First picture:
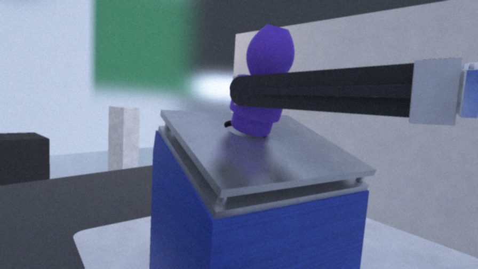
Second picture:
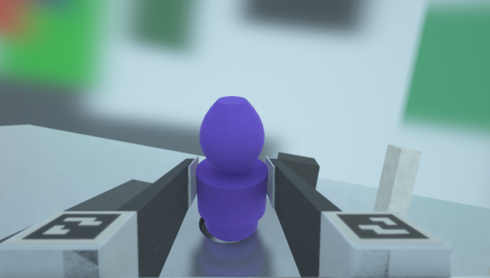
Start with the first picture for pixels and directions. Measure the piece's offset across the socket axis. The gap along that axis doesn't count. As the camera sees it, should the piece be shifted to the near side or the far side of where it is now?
the near side
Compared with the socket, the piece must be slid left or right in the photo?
Left
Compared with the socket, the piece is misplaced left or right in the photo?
Right
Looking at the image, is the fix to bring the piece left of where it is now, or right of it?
The fix is to bring it left.
